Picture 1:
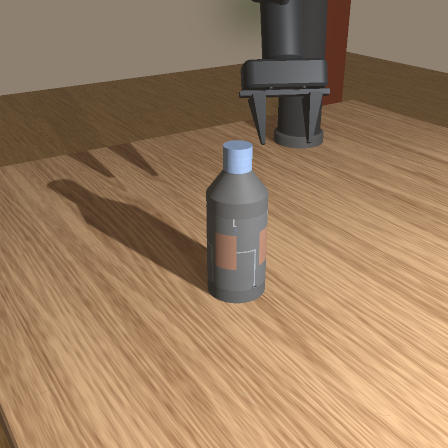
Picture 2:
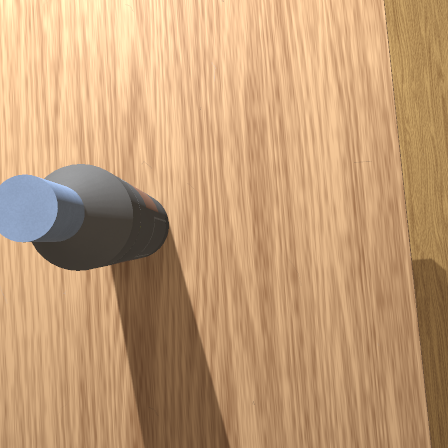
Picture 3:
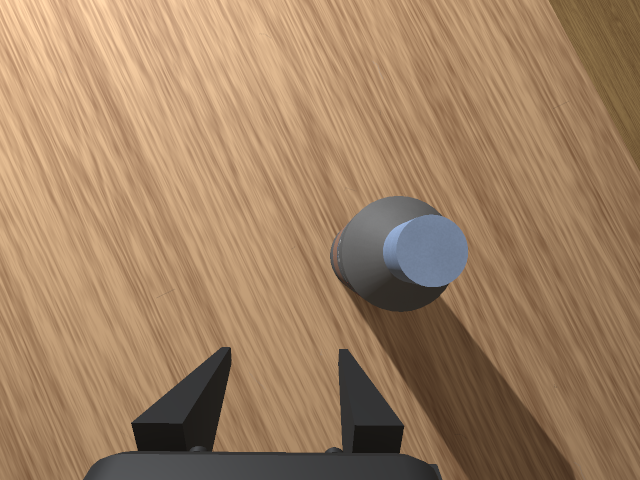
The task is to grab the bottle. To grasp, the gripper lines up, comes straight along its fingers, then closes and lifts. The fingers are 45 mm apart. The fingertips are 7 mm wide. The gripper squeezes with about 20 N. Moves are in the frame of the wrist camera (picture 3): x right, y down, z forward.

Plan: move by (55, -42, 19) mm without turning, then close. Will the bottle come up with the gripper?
Yes.

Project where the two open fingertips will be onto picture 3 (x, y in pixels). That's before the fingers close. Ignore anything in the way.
(357, 252) and (450, 255)

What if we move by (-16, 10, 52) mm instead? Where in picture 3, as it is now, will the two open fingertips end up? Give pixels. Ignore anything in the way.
(227, 341) and (305, 342)

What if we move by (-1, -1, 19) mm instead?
(240, 339) and (334, 340)

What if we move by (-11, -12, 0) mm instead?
(206, 325) and (313, 327)

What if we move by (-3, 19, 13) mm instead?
(232, 385) and (330, 386)
